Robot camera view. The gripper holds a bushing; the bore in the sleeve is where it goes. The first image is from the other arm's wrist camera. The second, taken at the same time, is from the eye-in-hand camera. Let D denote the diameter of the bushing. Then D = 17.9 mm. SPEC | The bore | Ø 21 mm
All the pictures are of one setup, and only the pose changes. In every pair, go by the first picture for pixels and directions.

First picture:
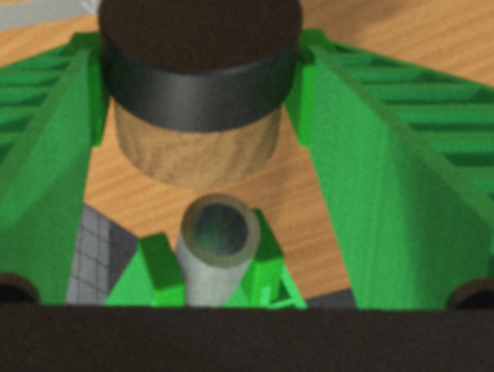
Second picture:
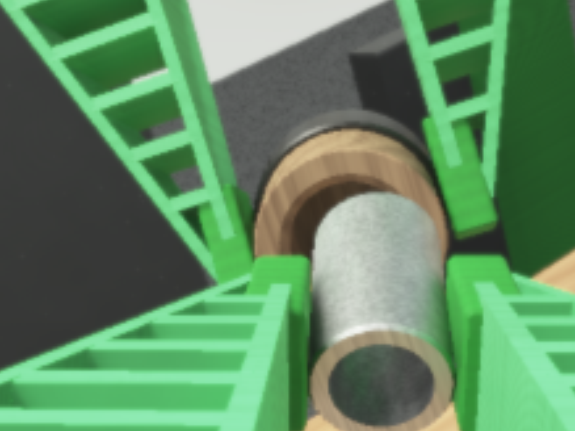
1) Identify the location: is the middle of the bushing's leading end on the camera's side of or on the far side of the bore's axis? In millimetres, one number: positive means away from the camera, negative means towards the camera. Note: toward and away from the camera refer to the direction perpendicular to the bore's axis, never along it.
-5.4
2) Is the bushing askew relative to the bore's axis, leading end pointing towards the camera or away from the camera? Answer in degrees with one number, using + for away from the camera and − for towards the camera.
-13
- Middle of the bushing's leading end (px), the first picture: (220,229)

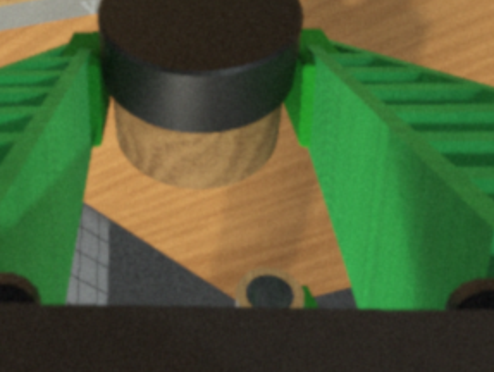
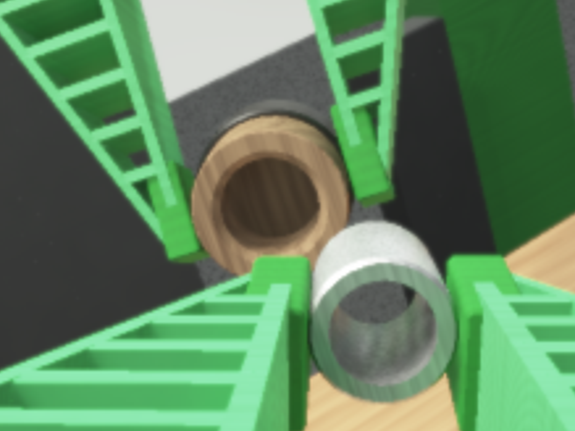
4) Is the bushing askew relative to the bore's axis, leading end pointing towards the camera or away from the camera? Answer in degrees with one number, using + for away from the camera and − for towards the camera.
7
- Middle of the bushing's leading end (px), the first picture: (269,293)

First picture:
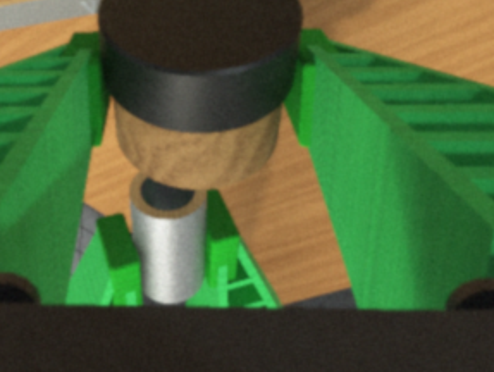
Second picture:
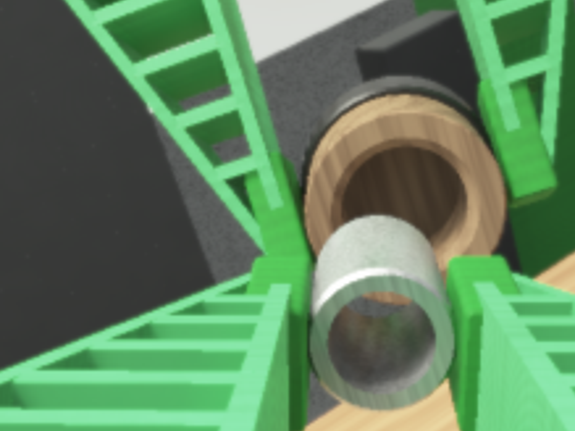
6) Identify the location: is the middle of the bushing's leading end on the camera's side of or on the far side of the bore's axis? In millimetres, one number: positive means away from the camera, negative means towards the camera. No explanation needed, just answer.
1.9
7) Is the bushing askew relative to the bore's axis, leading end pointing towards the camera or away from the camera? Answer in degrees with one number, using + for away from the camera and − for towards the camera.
4
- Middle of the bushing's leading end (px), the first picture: (167,189)
